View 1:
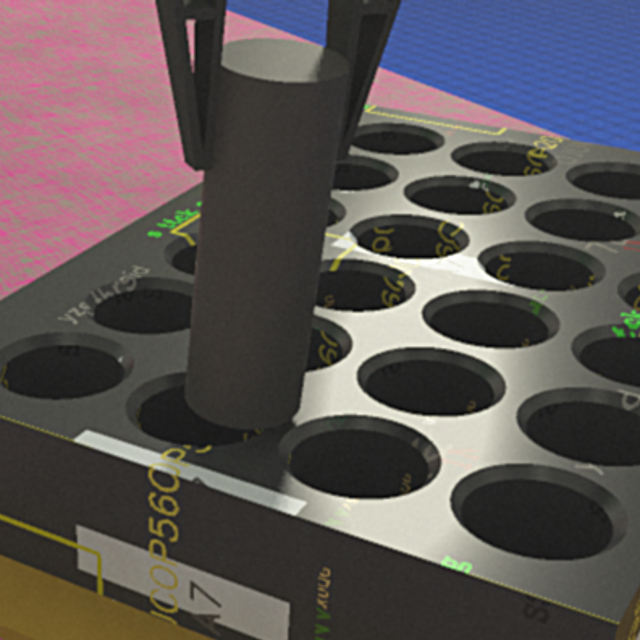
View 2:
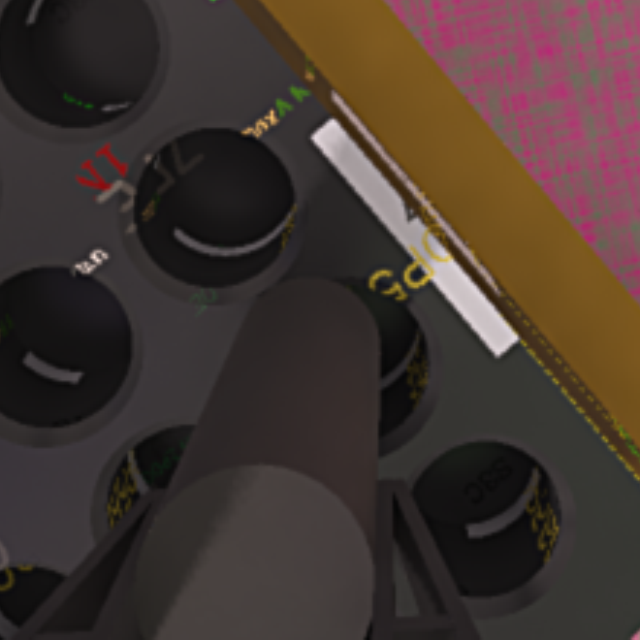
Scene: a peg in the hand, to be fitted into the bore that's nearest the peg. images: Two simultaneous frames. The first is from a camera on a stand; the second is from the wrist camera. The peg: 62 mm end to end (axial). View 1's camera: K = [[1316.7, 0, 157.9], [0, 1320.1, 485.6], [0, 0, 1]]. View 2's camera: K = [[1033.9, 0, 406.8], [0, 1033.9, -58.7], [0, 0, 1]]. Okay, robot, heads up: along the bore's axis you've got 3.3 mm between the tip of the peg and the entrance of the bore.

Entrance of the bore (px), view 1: (201, 406)
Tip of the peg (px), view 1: (242, 397)
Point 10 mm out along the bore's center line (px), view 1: (202, 359)
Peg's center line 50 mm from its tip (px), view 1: (272, 135)
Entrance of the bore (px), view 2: (350, 370)
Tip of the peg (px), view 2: (308, 350)
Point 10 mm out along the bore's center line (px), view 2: (351, 399)
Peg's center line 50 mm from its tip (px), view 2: (270, 518)
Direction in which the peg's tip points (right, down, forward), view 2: [-0.02, 0.05, 1.00]
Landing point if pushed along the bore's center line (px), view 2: (309, 341)
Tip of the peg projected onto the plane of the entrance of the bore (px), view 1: (242, 413)
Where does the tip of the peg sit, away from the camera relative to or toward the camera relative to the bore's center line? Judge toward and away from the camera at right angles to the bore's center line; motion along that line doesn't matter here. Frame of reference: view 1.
Toward
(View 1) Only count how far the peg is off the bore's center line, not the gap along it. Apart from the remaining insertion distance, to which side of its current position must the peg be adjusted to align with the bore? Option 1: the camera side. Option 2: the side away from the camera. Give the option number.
2
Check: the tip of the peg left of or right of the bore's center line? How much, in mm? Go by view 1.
Right, 7.6 mm
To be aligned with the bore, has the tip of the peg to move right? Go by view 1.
No
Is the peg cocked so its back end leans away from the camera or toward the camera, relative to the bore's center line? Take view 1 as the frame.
Toward
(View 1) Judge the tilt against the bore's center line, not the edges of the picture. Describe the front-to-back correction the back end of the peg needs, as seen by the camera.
Leaning away from the camera
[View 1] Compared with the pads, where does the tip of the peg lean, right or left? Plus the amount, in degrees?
Right, 0.4 deg
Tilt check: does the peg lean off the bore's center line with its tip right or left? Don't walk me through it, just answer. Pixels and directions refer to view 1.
Left
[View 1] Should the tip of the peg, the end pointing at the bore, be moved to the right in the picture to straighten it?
Yes
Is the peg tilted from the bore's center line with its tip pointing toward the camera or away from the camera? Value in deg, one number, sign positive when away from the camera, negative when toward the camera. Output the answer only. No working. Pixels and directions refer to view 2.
3.3
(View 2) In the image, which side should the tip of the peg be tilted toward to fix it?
Left
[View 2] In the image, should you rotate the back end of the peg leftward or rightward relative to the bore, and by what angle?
Rightward, 3.0°
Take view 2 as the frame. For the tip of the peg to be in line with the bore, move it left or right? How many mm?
Right, 6.4 mm
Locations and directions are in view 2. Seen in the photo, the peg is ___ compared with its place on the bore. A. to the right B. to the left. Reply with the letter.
B
